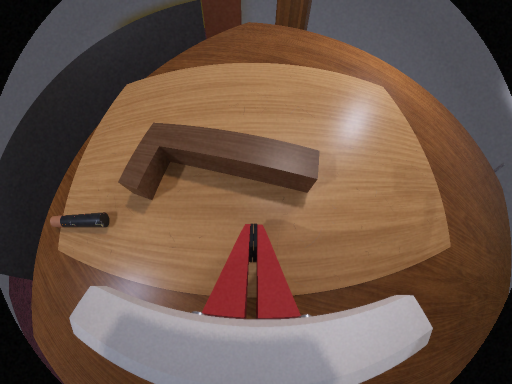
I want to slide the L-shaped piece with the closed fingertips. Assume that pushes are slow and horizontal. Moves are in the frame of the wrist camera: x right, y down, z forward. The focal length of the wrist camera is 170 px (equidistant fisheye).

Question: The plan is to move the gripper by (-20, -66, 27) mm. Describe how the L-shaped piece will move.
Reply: It slides, and turns counterclockwise by about 15° (seen from above).
